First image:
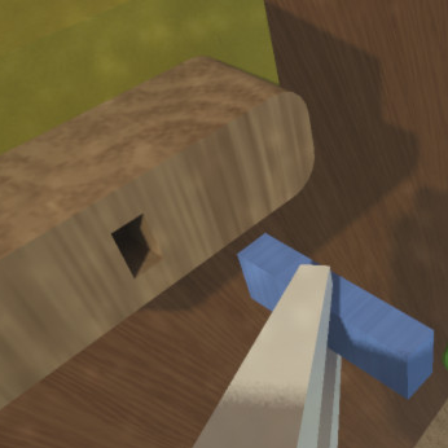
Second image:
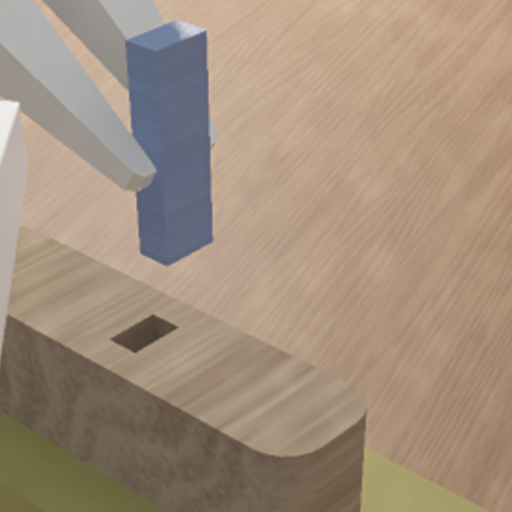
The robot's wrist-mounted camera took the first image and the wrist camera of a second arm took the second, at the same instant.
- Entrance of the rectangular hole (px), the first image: (138, 246)
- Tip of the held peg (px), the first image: (258, 266)
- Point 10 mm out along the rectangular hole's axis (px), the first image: (171, 269)
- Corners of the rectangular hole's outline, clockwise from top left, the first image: (110, 233), (143, 212), (164, 258), (134, 279)
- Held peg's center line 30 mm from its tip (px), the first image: (383, 343)
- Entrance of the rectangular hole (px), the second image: (144, 333)
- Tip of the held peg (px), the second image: (176, 247)
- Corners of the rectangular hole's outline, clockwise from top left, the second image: (108, 339), (153, 314), (179, 327), (135, 353)
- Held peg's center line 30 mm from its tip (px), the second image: (168, 81)
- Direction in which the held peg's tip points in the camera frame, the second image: [0.03, 0.76, 0.65]
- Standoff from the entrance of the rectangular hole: 22.2 mm
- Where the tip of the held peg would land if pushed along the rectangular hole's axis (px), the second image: (181, 353)
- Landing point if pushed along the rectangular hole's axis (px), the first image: (181, 219)
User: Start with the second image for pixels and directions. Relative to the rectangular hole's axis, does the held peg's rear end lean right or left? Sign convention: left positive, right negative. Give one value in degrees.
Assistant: 0
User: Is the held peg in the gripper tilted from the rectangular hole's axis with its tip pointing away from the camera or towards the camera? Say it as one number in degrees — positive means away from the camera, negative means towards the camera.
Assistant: 0
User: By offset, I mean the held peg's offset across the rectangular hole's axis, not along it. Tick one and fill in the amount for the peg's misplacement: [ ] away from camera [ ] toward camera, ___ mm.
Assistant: Toward camera, 7.7 mm
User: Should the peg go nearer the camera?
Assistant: No
